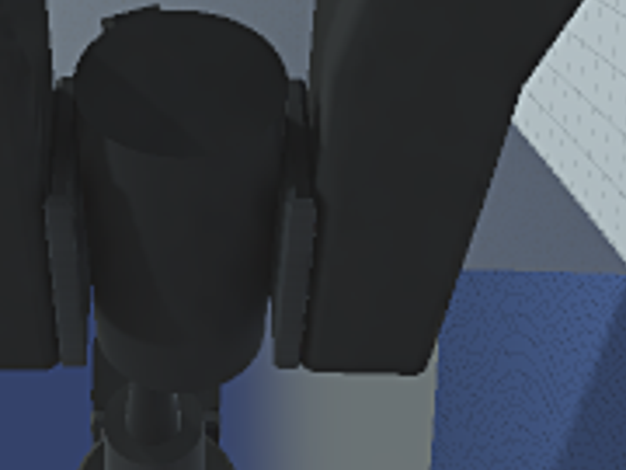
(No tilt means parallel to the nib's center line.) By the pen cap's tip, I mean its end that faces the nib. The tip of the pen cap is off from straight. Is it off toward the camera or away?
toward
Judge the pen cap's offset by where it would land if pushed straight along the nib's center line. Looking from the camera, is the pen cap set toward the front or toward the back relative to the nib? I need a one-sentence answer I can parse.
It is set toward the back.
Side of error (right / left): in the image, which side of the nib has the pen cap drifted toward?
Right
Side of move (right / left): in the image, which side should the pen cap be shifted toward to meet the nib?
Left
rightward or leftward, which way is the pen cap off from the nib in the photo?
rightward
